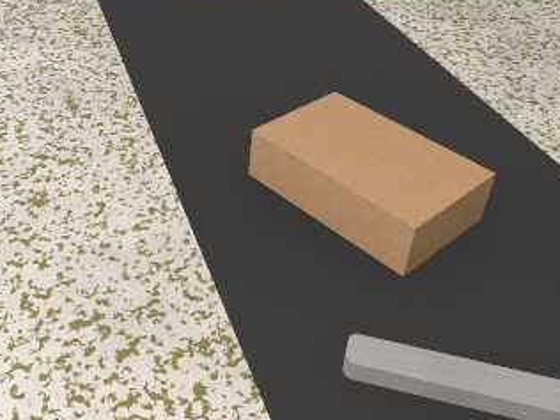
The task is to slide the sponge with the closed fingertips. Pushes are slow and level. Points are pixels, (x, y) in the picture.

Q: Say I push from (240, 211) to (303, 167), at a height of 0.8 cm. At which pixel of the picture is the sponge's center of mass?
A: (365, 173)

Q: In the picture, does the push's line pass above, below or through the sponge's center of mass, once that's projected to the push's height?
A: Above it

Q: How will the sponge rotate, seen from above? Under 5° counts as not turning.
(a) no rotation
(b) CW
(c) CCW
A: b
